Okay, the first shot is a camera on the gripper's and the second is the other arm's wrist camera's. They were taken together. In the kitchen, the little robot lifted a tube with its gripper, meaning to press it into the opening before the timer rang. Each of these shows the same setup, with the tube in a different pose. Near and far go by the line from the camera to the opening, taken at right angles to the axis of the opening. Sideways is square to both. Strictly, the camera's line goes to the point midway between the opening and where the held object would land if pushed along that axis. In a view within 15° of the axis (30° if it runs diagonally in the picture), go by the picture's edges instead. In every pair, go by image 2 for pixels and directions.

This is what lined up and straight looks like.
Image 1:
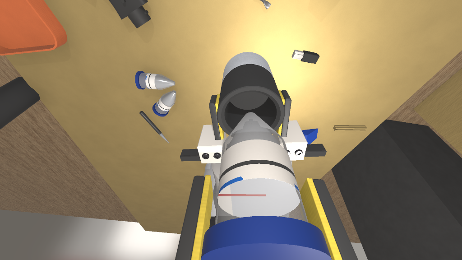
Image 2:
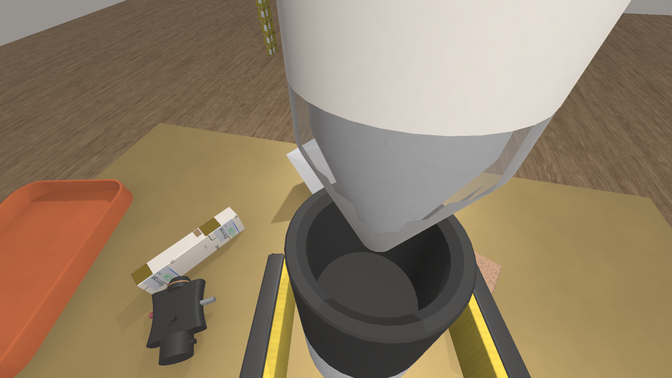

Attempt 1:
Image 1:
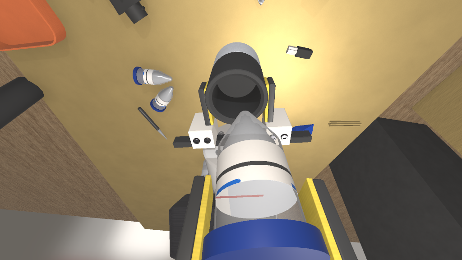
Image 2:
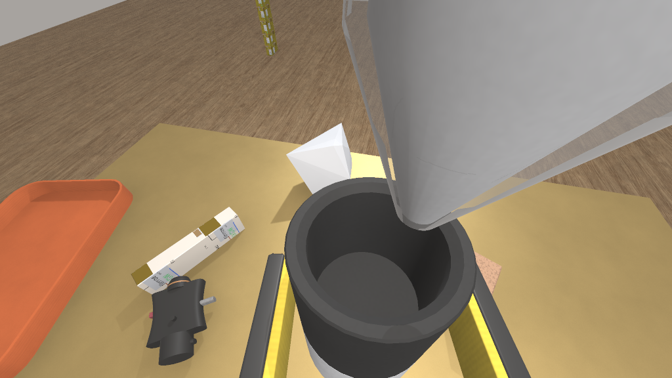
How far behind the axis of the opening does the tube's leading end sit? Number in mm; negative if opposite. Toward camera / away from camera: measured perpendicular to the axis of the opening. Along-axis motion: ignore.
-1
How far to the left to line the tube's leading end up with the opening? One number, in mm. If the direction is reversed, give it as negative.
+5
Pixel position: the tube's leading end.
(417, 212)
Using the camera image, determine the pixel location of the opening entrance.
(377, 237)
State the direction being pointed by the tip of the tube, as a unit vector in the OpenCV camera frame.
[-0.05, 0.69, 0.72]

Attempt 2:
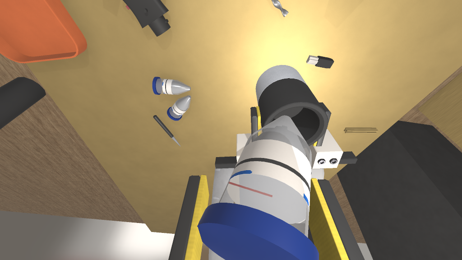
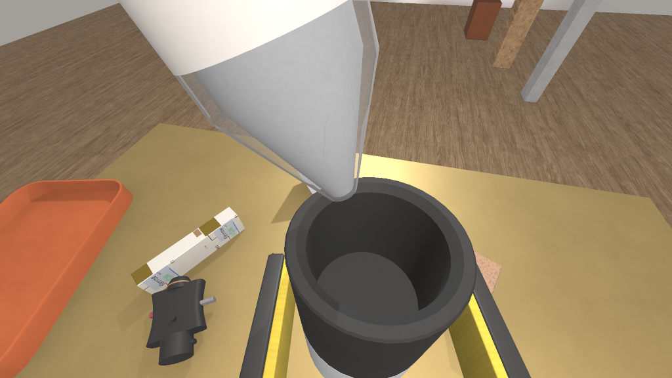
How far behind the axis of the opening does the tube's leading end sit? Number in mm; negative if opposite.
+9
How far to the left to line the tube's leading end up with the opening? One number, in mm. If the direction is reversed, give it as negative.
-8
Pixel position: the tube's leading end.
(341, 189)
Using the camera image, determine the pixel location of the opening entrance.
(377, 237)
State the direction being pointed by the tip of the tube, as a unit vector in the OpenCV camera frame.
[0.33, 0.70, 0.63]

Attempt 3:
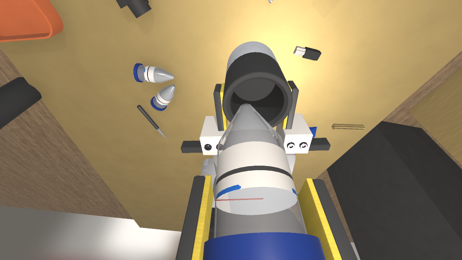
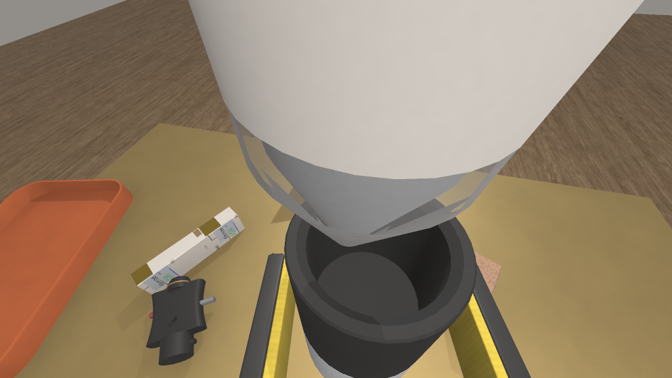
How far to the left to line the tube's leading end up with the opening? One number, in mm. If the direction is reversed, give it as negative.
-6
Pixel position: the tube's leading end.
(348, 230)
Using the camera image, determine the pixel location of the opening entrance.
(377, 237)
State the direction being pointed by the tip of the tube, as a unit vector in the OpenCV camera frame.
[-0.04, 0.61, 0.79]

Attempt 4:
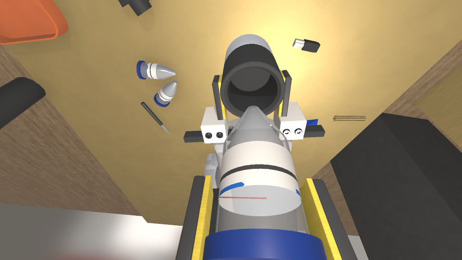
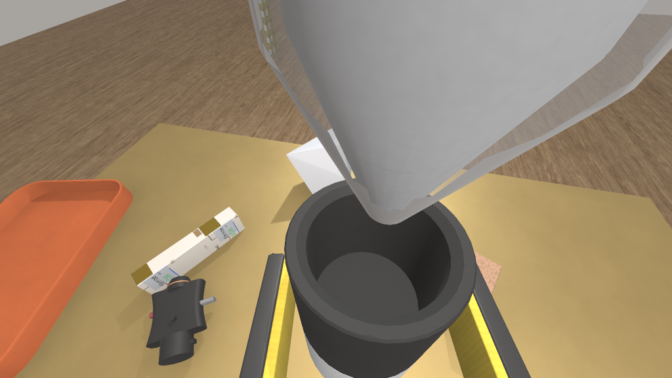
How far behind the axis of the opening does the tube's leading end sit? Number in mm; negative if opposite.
-3
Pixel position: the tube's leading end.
(386, 206)
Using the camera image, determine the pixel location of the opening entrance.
(377, 237)
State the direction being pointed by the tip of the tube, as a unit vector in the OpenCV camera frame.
[0.02, 0.65, 0.76]

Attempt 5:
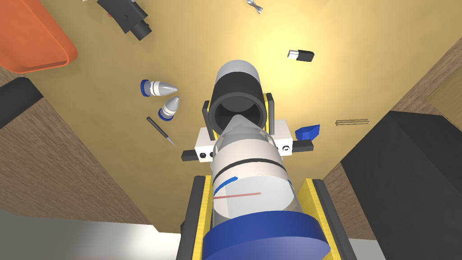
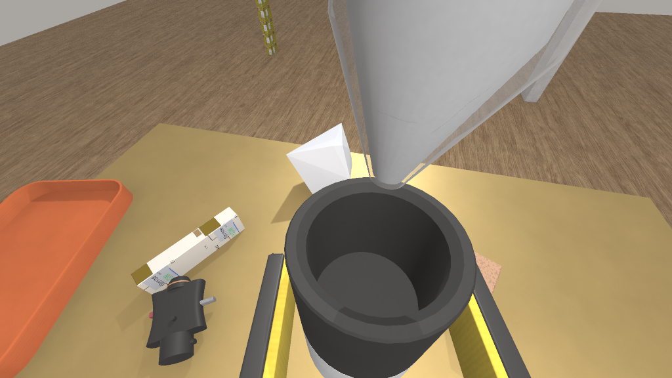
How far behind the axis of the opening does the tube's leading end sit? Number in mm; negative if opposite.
+7
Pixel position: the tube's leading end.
(386, 177)
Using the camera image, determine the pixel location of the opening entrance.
(377, 237)
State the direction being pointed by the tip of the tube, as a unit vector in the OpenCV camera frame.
[-0.12, 0.72, 0.68]
